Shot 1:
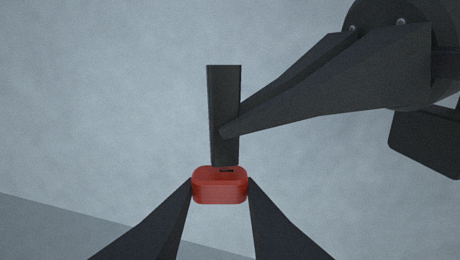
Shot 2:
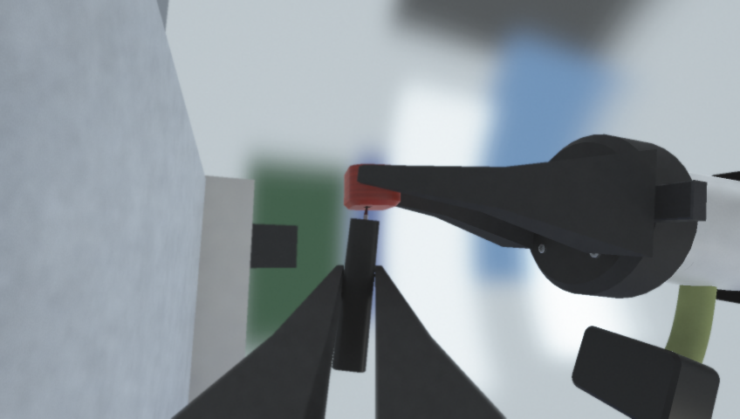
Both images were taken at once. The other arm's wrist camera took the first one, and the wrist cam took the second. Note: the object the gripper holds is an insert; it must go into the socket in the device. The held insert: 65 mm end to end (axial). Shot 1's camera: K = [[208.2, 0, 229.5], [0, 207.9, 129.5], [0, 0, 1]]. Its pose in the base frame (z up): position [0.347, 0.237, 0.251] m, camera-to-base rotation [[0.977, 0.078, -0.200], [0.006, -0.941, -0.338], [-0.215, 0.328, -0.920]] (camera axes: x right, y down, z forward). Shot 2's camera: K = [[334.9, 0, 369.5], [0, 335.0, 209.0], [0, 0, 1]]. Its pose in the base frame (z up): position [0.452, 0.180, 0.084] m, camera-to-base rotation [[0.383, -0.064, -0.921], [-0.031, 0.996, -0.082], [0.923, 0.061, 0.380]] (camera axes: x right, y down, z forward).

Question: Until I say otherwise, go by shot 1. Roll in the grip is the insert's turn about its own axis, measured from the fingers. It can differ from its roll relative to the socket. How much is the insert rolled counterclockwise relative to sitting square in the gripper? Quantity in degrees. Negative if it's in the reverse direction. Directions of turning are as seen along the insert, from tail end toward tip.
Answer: 0
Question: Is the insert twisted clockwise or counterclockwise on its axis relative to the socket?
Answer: counterclockwise
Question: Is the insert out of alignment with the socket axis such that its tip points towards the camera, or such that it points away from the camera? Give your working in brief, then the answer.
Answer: If it were straight, the insert would be seen about 58° from end-on
It's seen about 64° from end-on
Its tail end leans 64 - 58 = 6° away from the camera, so its tip points towards the camera
Final answer: towards
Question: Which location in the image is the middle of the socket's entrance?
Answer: (226, 170)
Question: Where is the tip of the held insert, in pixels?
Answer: (224, 170)
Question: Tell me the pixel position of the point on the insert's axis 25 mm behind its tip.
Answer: (224, 133)
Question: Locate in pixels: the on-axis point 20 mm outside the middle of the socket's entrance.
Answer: (226, 142)
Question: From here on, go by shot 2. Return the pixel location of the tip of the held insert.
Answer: (366, 207)
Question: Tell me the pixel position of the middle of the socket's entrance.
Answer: (367, 207)
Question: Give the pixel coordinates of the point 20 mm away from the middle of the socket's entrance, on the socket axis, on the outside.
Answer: (367, 254)
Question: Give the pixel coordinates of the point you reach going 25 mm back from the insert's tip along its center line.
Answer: (360, 266)
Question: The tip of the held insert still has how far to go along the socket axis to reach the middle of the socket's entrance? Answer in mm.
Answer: 0.2 mm
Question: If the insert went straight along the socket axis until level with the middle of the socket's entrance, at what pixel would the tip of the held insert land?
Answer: (366, 207)
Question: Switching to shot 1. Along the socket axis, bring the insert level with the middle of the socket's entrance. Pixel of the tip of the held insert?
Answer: (224, 170)
